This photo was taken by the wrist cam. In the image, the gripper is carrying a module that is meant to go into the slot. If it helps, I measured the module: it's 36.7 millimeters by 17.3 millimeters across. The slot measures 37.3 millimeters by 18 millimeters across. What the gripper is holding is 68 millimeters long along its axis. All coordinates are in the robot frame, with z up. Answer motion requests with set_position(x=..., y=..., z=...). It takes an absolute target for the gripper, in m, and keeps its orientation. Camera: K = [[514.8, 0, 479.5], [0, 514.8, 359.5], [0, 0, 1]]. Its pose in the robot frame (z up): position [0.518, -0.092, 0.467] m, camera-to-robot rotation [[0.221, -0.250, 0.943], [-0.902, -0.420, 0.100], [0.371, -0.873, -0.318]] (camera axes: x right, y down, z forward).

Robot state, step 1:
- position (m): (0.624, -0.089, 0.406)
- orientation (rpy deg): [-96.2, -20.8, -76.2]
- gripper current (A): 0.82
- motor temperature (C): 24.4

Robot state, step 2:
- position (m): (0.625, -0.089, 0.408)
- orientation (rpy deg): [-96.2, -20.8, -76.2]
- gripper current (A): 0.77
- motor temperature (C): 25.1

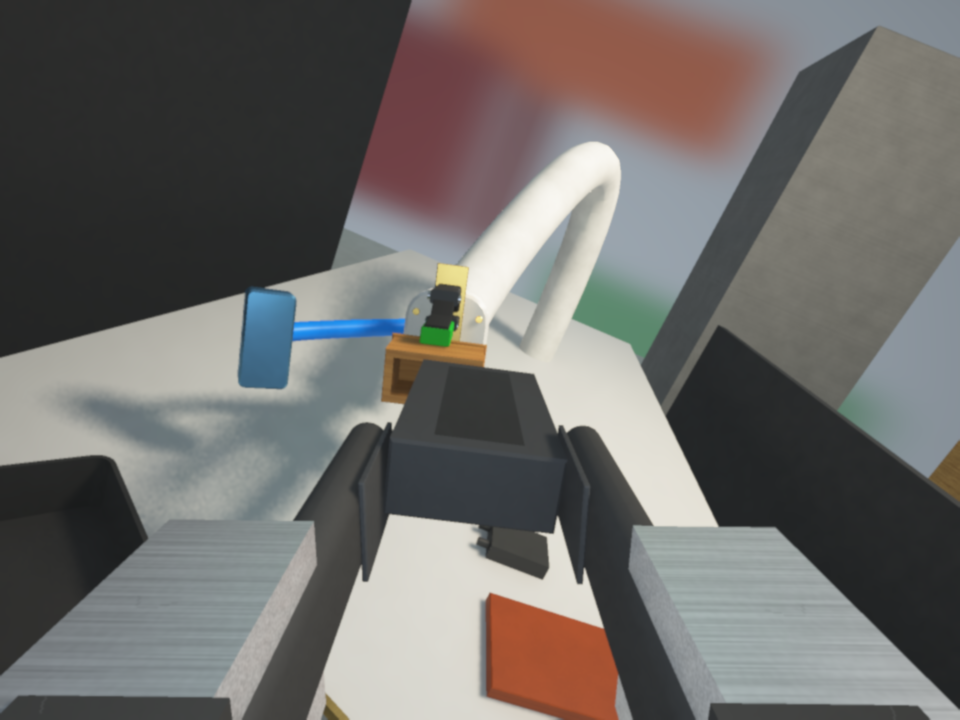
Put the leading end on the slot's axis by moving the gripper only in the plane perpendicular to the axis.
set_position(x=0.620, y=-0.076, z=0.386)

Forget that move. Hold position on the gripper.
set_position(x=0.625, y=-0.089, z=0.408)

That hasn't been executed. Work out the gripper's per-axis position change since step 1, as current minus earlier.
(0.001, 0.000, 0.002)
